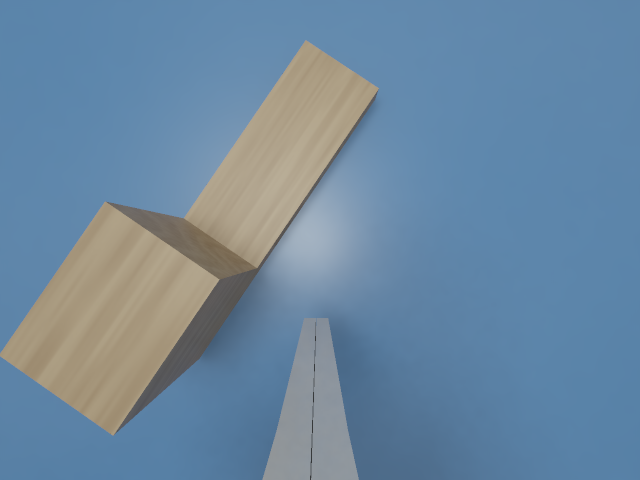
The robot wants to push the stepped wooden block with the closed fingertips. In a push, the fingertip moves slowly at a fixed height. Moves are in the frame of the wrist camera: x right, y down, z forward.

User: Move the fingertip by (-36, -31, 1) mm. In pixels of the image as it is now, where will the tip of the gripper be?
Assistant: (212, 246)

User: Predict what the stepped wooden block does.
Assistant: It slides, and turns counterclockwise by about 20° (seen from above).

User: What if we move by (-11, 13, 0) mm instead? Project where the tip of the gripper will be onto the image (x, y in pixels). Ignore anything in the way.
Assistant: (283, 374)

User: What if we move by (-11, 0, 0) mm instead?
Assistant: (284, 336)
